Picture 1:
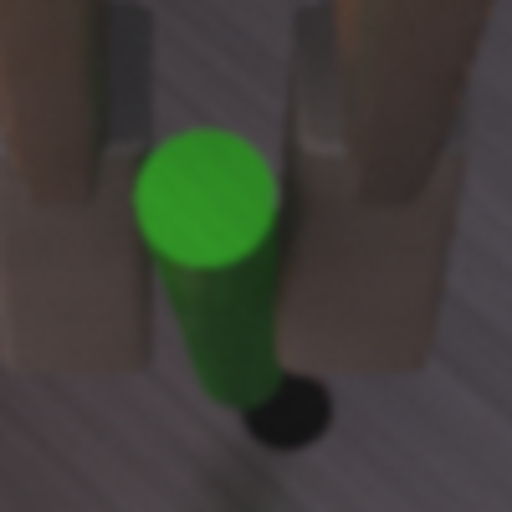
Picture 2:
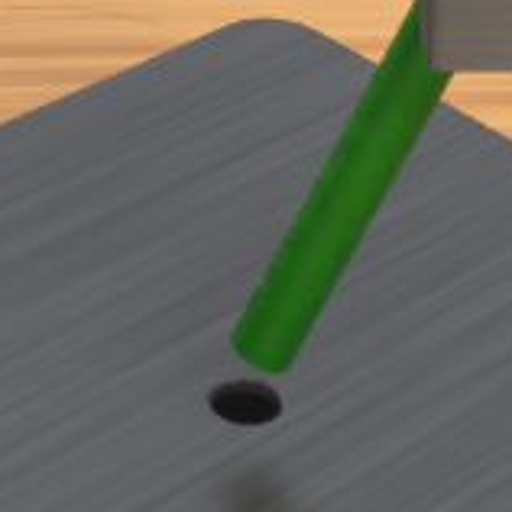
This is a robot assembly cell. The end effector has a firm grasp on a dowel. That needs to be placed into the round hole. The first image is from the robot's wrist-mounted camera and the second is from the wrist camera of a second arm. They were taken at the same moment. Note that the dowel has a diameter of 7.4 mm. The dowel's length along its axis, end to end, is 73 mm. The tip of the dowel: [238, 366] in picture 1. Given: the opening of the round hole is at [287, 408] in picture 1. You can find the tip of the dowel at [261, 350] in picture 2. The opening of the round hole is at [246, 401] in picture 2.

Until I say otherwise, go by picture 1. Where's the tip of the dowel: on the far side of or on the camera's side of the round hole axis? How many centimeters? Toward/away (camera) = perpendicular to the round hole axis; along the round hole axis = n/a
Camera's side, 0.06 cm

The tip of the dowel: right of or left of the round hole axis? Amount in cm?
Left, 0.39 cm

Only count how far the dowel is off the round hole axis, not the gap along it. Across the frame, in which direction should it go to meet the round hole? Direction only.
right

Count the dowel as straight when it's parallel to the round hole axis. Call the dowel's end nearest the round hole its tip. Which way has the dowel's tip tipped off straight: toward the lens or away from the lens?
Away from the lens, by 21°.

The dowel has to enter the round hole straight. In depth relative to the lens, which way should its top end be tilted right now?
Away from the lens
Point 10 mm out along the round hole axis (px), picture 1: [283, 356]
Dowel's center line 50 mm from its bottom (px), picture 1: [219, 269]
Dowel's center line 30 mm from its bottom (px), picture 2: [378, 138]
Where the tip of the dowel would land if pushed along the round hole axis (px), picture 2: [254, 423]
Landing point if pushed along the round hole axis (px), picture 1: [244, 418]
